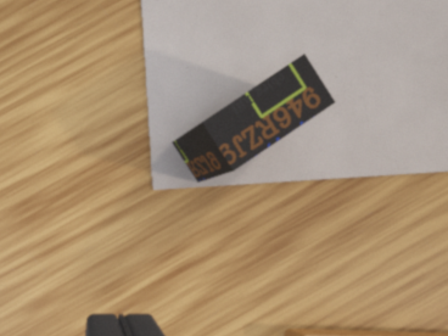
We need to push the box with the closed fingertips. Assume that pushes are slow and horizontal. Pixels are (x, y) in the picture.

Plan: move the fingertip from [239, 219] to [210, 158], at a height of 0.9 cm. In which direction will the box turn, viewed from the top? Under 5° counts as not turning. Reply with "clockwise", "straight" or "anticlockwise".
clockwise
